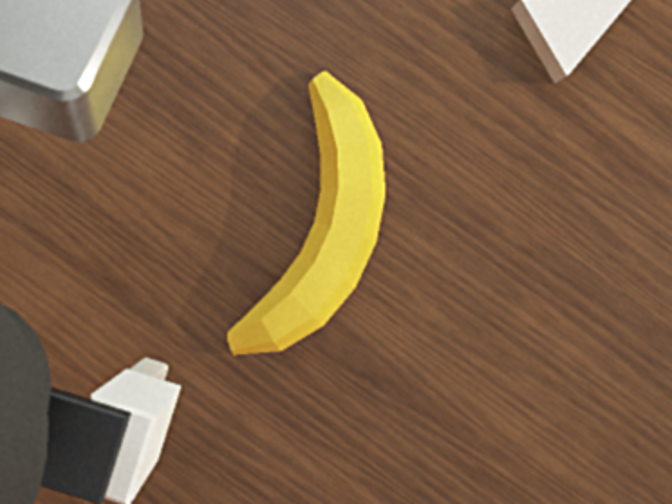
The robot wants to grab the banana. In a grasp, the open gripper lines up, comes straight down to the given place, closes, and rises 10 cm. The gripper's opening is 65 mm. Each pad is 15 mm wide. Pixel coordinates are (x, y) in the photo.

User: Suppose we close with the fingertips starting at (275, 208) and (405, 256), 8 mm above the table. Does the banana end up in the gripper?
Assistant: Yes
